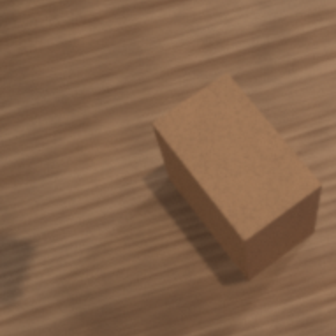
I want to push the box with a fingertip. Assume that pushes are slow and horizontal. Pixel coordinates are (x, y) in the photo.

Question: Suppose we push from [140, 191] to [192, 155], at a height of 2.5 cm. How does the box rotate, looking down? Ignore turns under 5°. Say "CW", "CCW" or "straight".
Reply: CW
